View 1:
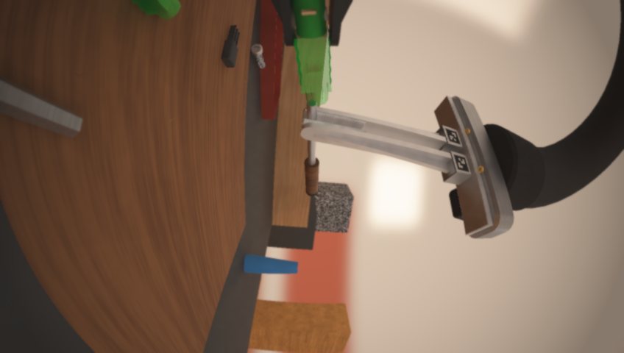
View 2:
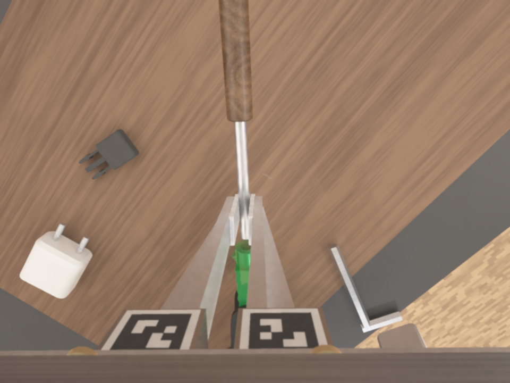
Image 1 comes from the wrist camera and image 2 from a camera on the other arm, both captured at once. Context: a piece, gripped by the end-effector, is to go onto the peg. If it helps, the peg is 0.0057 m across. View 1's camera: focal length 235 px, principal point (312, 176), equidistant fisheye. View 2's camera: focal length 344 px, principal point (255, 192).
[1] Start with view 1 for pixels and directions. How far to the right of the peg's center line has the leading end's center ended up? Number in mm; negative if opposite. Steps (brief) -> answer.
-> Leading end at (317, 98), peg at (311, 103)
Gap along the axis ≈ 3.7 mm
Pushed straight on, it lands at (317, 103)
Its miss has a component of 5.4 px to the right
Scale that way ≈ 1.88 px/mm
Offset = 5.4 / 1.88 = 2.9 mm
Answer: +2.9
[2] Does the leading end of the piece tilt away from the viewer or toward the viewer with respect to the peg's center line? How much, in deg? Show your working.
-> If it were straight, the piece would be seen about 47° from end-on
It's seen about 47° from end-on
Its rear end leans 47 - 47 = 0°
Answer: 0°
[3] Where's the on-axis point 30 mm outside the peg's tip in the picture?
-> (311, 56)
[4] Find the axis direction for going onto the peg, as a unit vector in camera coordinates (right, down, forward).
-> [0.00, 0.48, 0.88]
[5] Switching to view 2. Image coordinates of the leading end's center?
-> (246, 246)
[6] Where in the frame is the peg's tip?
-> (246, 237)
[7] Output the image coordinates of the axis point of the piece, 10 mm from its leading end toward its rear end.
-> (247, 261)
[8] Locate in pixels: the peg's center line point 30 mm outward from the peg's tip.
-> (249, 284)
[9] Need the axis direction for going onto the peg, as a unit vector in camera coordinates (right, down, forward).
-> [-0.03, -0.90, -0.43]
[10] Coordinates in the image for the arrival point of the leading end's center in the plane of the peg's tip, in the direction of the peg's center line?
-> (246, 240)
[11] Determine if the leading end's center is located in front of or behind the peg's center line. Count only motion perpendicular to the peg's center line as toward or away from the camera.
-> in front
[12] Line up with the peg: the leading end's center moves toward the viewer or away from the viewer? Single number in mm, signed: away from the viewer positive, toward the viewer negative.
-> +2.8
